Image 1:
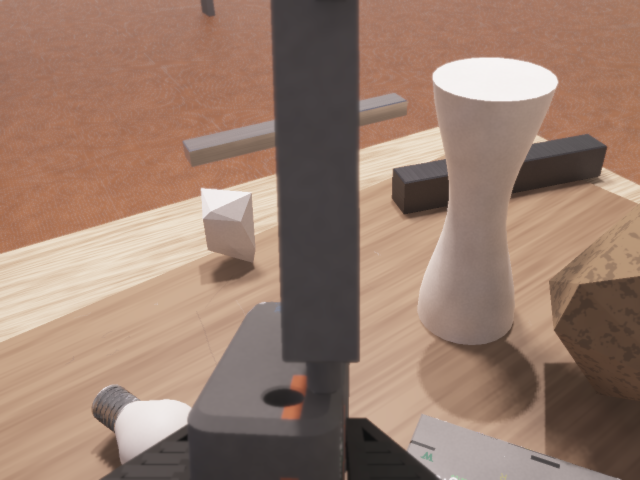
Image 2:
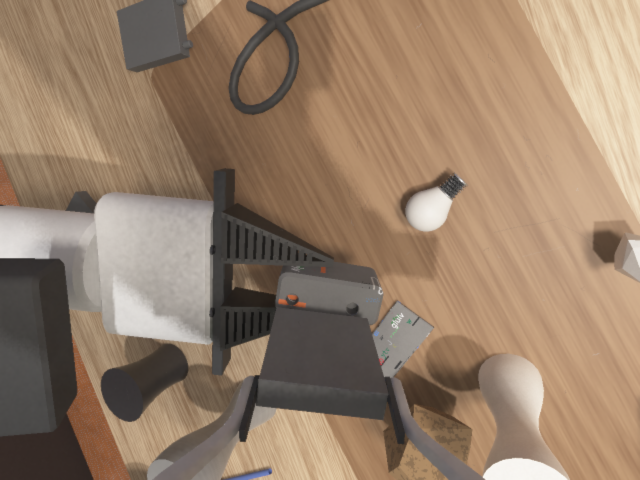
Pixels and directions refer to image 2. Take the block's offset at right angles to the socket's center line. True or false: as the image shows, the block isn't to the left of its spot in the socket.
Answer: False

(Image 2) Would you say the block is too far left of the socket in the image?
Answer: Yes

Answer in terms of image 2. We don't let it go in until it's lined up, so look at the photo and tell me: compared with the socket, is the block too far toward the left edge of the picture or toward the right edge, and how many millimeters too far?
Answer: Toward the left edge, 0.8 mm

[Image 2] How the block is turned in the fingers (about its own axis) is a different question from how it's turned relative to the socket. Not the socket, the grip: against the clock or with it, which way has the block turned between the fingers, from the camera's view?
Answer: with

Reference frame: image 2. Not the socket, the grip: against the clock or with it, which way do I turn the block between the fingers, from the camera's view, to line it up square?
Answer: against

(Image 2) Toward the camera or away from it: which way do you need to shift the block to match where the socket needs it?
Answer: Toward
